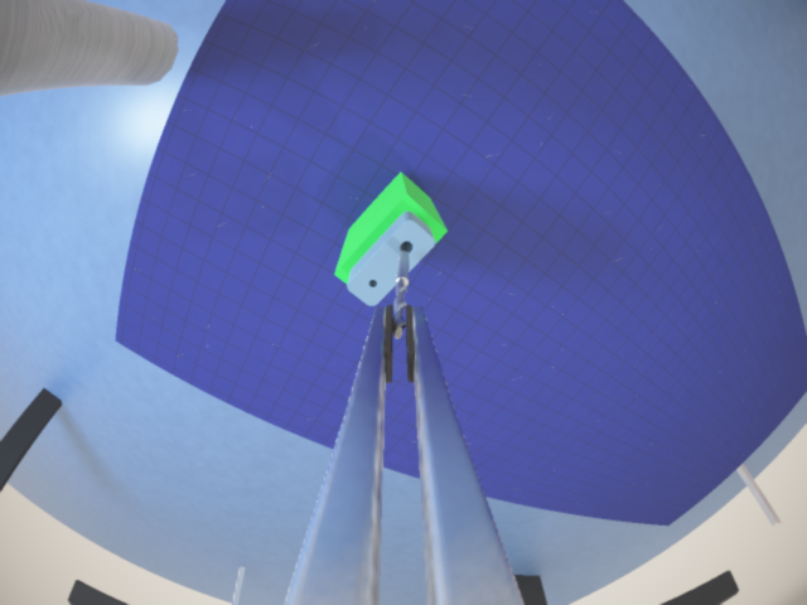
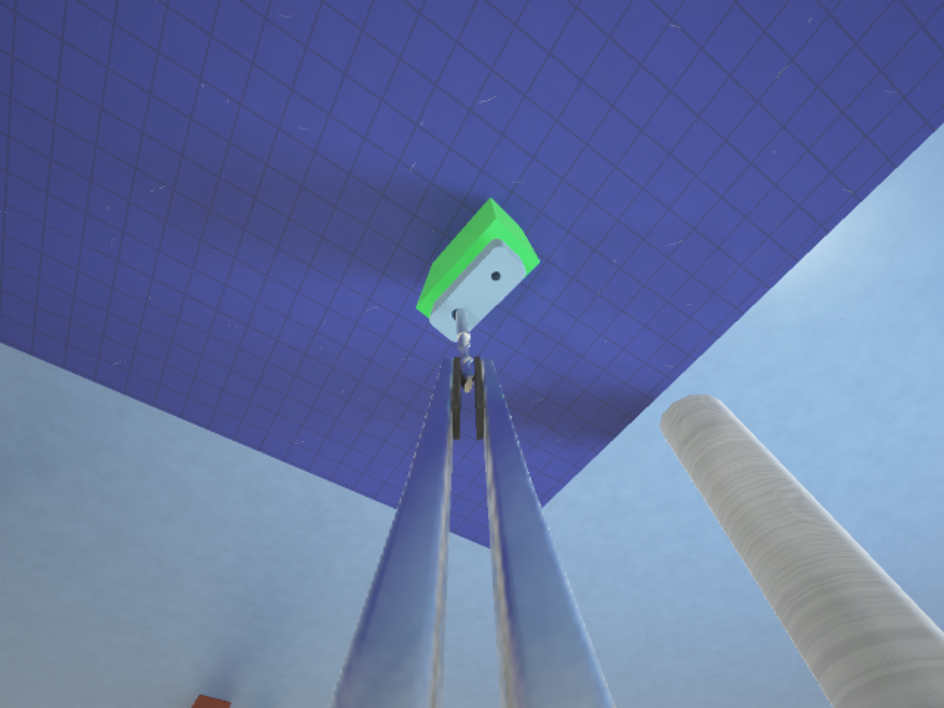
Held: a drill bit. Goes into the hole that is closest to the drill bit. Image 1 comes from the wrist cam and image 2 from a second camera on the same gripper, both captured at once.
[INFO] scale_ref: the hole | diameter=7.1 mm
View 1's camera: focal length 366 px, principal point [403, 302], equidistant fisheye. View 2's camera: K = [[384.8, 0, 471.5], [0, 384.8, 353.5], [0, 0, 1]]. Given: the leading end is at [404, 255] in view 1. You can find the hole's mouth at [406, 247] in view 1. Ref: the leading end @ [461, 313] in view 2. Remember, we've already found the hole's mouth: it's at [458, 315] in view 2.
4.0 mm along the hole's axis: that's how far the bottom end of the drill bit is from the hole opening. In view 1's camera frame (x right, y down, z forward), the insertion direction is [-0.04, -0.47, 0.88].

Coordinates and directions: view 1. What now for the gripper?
Tilt the drill bit's tail end 4° to the right, pivoting on its leading end. Shift the drill bit 2.1 mm to the right and 2.7 mm nearer to the camera. Then push it straight in.
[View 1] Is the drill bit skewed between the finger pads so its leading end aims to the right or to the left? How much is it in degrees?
right, 3°
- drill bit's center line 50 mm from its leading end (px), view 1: [400, 301]
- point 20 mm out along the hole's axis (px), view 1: [409, 261]
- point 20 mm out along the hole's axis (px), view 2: [456, 331]
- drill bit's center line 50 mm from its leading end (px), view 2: [465, 356]
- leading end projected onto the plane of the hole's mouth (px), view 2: [461, 310]
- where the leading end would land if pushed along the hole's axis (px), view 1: [403, 252]
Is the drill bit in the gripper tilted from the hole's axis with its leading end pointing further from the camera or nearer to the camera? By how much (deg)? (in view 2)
further, 2°
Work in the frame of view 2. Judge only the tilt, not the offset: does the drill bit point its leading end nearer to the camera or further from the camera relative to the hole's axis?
further
